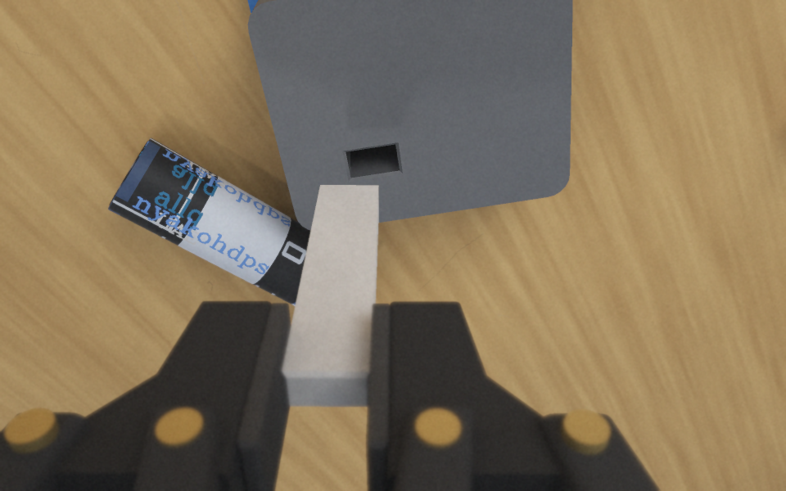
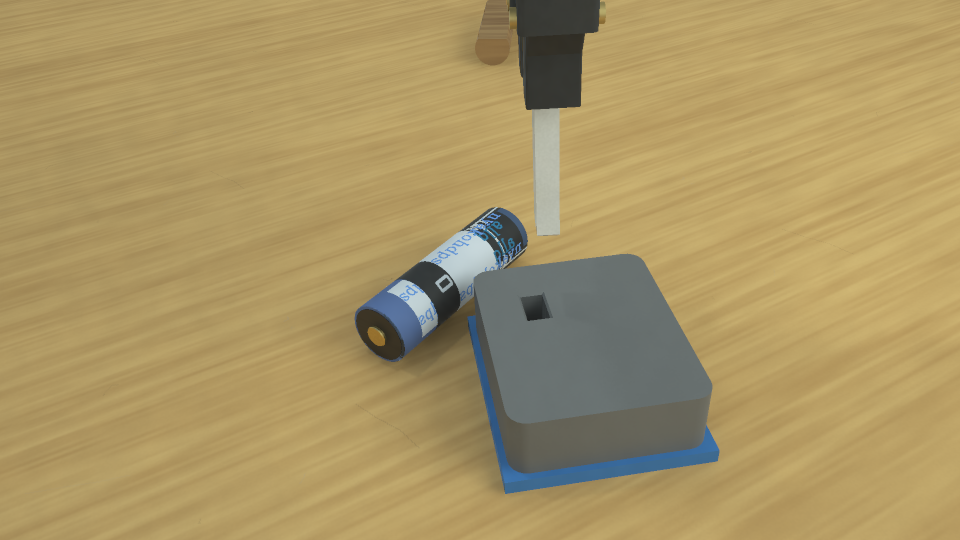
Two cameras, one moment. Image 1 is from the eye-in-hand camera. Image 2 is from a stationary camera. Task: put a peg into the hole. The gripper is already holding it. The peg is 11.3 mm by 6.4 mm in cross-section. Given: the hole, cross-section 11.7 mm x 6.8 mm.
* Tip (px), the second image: [546, 227]
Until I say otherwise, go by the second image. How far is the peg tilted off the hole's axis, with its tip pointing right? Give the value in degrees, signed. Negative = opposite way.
1
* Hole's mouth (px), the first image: [373, 162]
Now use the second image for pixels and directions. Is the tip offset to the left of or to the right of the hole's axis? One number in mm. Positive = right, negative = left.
3.5
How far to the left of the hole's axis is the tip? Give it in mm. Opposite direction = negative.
-3.5
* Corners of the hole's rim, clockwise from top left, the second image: [520, 295], [541, 292], [550, 316], [527, 319]
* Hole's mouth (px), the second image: [534, 306]
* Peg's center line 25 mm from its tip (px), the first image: [341, 271]
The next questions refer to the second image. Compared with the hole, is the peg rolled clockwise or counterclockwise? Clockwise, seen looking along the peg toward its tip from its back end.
Clockwise
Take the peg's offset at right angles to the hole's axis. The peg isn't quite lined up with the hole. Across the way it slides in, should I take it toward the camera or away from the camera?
toward
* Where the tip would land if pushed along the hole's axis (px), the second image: [546, 294]
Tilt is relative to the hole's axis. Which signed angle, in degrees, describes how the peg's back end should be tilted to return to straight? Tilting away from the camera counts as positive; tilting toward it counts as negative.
-4°
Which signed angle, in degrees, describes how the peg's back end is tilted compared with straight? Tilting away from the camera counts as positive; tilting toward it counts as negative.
+4°
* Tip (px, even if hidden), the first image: [350, 198]
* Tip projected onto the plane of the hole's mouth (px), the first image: [349, 147]
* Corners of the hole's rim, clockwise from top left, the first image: [345, 153], [395, 145], [399, 171], [350, 179]
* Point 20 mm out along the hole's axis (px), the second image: [534, 250]
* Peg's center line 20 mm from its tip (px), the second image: [545, 162]
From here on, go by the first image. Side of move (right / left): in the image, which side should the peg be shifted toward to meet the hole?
Right
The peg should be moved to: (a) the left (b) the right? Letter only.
b
